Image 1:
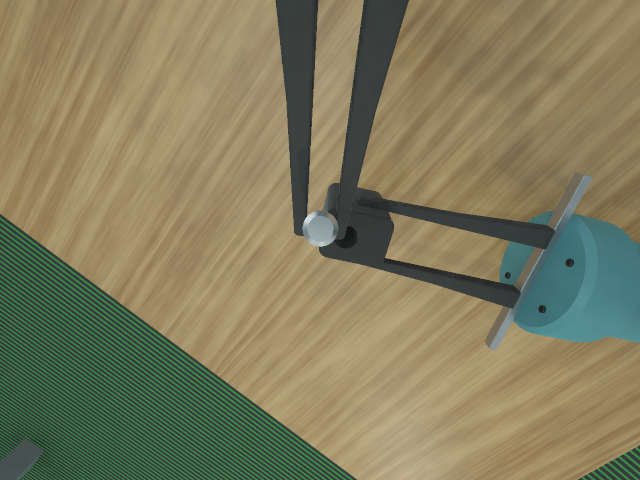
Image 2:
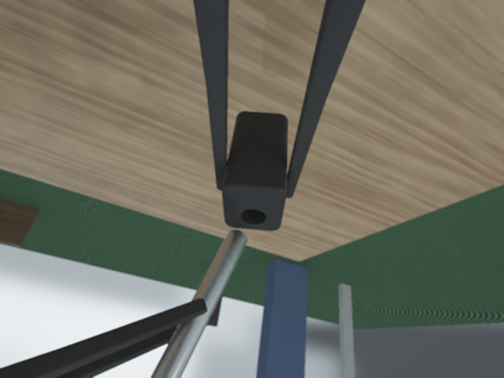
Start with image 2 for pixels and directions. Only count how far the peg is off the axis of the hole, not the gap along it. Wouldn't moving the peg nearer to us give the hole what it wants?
Yes
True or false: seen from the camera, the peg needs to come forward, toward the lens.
True
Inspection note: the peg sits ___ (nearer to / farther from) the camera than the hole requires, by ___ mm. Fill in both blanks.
Farther from, 17.2 mm
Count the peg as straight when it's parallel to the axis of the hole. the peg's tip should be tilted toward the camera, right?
no
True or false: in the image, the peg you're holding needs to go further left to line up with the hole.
False
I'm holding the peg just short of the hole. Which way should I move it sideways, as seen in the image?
Right.
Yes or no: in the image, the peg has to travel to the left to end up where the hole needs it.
No
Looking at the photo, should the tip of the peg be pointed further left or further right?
It should be pointed further left.
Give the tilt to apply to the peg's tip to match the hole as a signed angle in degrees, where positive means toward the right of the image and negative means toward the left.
-17.8°
